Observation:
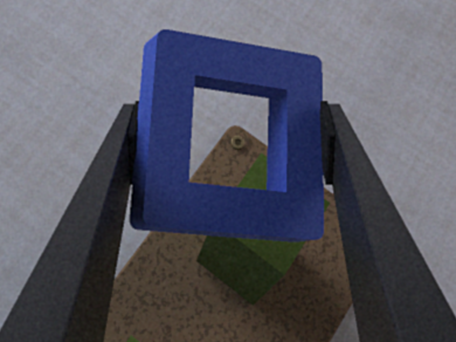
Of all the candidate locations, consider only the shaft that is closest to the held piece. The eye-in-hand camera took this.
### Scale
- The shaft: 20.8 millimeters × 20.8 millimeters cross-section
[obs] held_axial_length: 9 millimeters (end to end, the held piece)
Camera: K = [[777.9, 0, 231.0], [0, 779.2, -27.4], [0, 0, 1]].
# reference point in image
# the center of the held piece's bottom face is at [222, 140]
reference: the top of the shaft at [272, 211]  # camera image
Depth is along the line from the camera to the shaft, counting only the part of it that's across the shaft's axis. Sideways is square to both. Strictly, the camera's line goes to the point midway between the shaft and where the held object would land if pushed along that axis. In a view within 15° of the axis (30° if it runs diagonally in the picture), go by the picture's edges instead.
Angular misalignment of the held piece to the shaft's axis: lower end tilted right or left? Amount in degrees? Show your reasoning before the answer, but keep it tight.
Lower end at [222, 140]
10 mm back along its center line: [241, 132]
If it were straight, that would be at [227, 125]
The difference has a component of 15.6 px right
At about 4.76 px/mm, that's 15.6 / 4.76 = 3.3 mm
Its top leans asin(3.3 / 10) = 19° that way, so its lower end points left
Answer: Left, 19°
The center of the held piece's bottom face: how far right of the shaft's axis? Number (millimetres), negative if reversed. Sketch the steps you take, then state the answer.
Lower end at [222, 140], shaft at [272, 211]
Gap along the axis ≈ 22.9 mm
Pushed straight on, it lands at [213, 170]
Its miss has a component of 71.7 px left
Scale that way ≈ 4.12 px/mm
Offset = 71.7 / 4.12 = 17.4 mm
Answer: -17.4
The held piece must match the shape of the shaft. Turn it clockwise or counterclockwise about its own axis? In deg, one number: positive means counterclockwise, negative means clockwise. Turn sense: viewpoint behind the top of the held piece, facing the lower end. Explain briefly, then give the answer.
Across its lower end, its midline runs from [219, 236] to [226, 53]
Matched to the shaft, that would run from [168, 213] to [270, 76]
So it's rolled about 35° counterclockwise
Answer: -35
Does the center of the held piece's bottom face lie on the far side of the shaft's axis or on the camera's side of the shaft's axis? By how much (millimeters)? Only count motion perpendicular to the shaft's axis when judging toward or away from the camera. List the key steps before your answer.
Lower end at [222, 140], shaft at [272, 211]
Gap along the axis ≈ 22.9 mm
Pushed straight on, it lands at [213, 170]
Its miss has a component of 8.5 px away from the camera
Scale that way ≈ 4.04 px/mm
Offset = 8.5 / 4.04 = 2.1 mm
Answer: Far side, 2.1 mm
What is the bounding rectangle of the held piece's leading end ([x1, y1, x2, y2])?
[127, 39, 302, 242]
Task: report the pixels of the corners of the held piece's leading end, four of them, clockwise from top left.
[143, 39], [302, 66], [302, 242], [127, 229]
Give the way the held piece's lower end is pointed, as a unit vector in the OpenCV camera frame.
[-0.41, 0.35, 0.84]
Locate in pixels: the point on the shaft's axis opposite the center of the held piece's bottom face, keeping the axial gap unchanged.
[289, 186]
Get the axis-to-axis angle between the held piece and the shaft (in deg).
19°
